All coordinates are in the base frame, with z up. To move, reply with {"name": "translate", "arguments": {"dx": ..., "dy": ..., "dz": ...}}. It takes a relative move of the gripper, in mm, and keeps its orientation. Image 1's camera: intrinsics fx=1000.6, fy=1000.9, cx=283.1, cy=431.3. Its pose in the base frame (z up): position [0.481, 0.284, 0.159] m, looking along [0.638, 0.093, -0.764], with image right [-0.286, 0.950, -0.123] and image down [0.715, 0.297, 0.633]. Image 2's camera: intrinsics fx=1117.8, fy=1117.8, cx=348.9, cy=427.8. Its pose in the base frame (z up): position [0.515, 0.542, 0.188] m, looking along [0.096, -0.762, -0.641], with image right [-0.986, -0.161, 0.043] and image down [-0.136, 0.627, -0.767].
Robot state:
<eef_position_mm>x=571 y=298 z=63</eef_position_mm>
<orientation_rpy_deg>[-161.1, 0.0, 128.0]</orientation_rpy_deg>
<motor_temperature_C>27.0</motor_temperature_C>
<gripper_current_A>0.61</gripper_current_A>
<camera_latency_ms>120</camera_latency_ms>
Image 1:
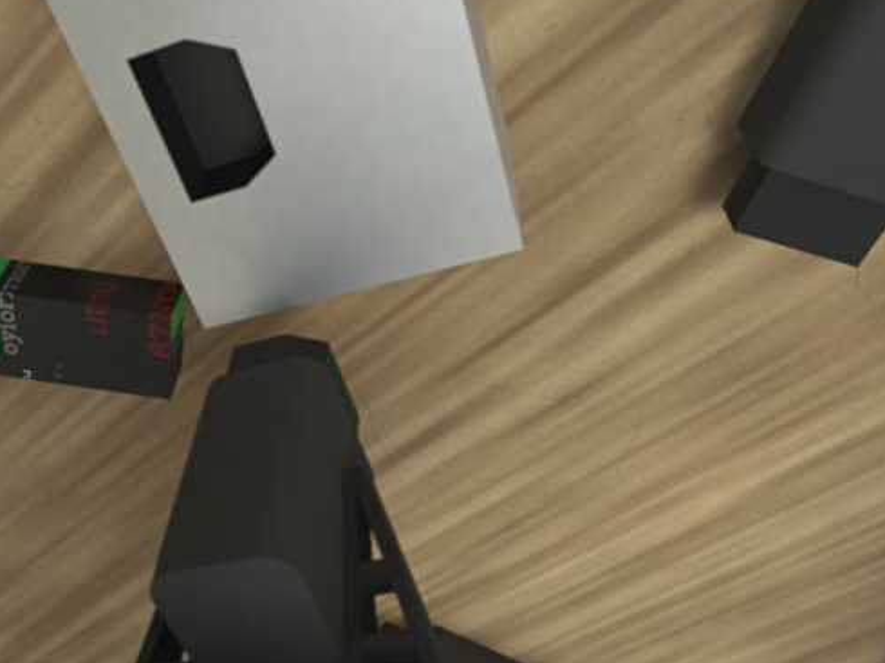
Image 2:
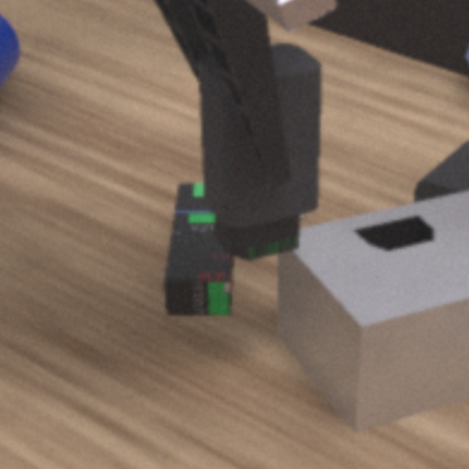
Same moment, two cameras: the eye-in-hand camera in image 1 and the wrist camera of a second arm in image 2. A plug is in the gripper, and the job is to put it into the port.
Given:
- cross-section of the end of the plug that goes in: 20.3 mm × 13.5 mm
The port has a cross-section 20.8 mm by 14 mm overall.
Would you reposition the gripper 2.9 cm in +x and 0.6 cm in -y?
{"name": "translate", "arguments": {"dx": 29, "dy": -6, "dz": 0}}
